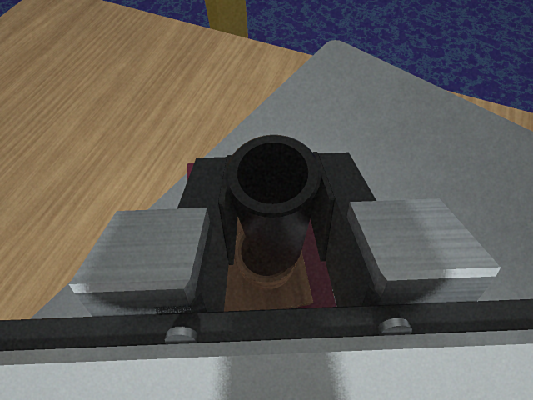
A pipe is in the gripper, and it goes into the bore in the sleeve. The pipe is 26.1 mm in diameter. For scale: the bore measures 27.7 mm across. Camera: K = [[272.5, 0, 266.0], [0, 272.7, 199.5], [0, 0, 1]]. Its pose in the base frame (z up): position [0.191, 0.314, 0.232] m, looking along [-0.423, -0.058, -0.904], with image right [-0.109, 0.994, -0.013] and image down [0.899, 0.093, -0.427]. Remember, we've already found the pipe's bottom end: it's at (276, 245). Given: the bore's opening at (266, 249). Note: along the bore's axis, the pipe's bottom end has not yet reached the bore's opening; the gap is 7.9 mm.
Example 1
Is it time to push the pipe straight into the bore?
Not yet. Move the pipe 5.3 mm left. Then push it straight in.

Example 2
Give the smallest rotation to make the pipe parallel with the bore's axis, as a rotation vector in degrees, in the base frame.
[-2, 0, 0]

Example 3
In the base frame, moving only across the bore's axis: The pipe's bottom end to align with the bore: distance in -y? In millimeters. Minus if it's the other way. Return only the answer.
5.3

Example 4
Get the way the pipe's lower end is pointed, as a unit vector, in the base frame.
[-0.01, 0.03, -1.00]

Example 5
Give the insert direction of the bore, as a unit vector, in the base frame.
[0.00, 0.00, -1.00]
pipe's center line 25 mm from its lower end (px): (275, 229)
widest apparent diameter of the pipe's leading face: 51 px
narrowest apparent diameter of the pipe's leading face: 49 px
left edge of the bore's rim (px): (240, 248)
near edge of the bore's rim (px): (265, 275)
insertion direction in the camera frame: [0.01, 0.43, 0.90]
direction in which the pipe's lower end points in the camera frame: [0.05, 0.42, 0.90]
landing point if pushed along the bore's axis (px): (276, 249)
